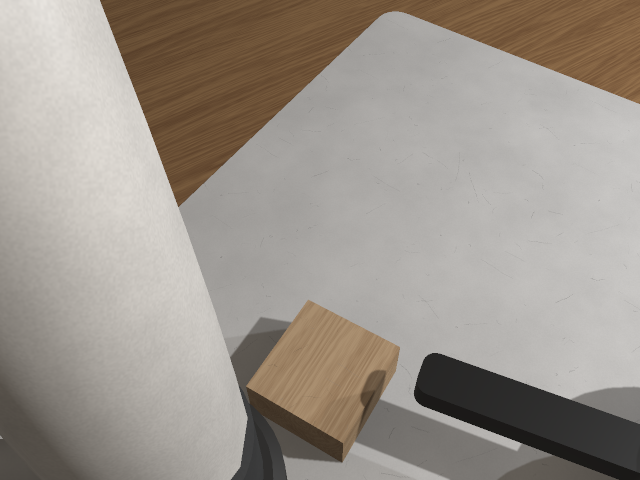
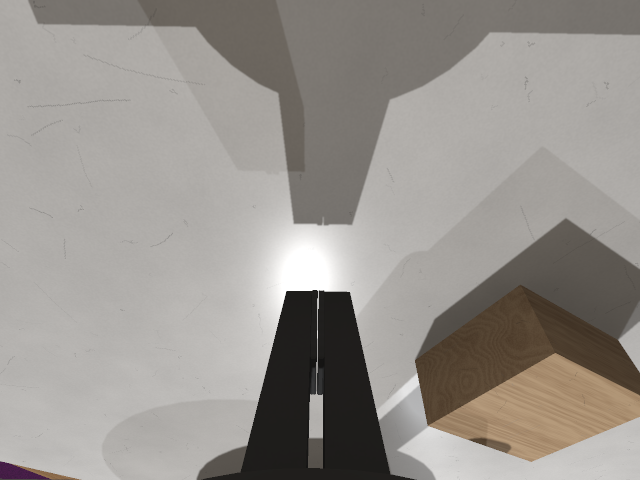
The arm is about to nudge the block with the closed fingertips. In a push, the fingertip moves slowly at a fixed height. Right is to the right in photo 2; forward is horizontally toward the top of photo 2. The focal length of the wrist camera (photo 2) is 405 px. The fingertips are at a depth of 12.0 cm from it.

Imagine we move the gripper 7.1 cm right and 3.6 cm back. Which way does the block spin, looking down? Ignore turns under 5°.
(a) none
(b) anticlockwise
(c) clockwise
c

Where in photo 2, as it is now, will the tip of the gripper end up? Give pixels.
(520, 377)
